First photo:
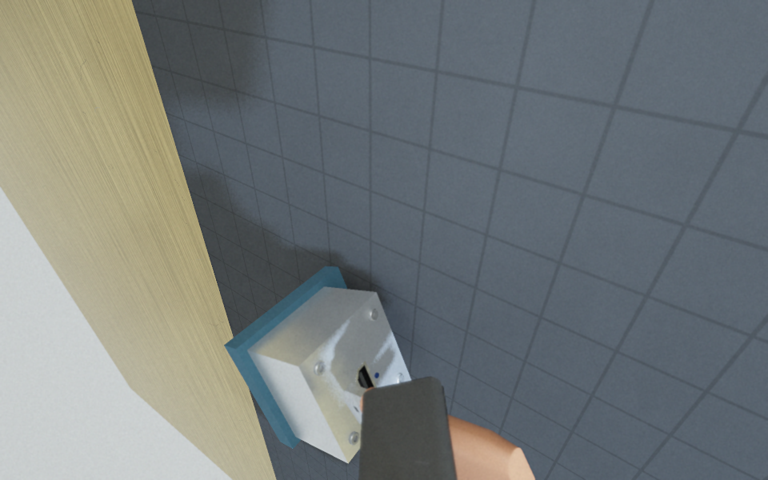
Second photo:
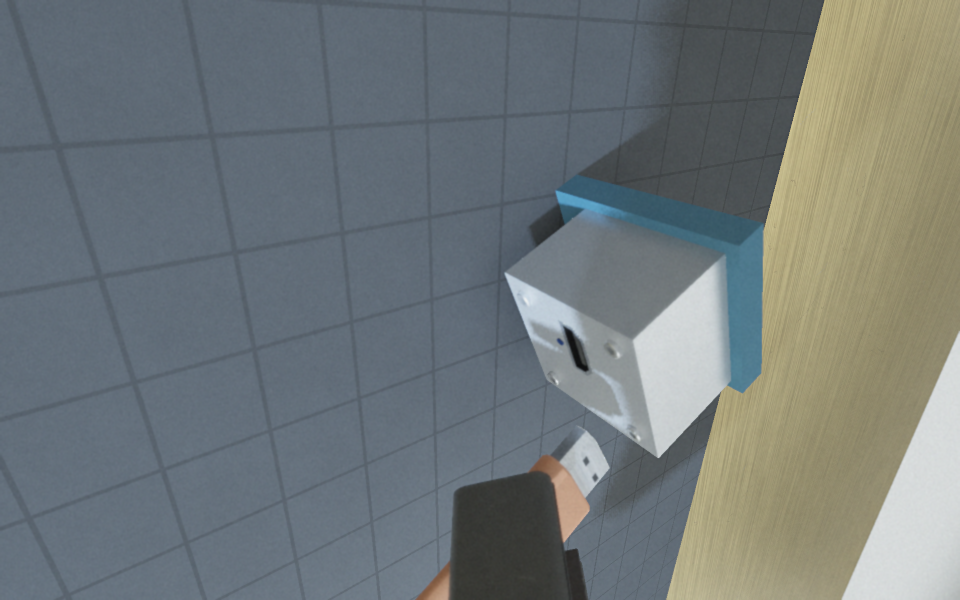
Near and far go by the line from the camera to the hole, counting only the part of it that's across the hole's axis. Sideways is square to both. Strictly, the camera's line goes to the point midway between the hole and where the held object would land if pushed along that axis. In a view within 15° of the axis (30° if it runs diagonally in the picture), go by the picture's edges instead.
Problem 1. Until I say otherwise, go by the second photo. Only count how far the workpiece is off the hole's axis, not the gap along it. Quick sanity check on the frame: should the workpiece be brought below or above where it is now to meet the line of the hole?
Above
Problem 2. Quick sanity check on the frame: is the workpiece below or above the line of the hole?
Below
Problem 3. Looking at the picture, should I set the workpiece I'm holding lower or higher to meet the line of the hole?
higher
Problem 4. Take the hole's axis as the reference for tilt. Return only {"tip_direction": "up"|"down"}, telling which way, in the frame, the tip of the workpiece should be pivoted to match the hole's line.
{"tip_direction": "down"}
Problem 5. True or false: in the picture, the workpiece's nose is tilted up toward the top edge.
True
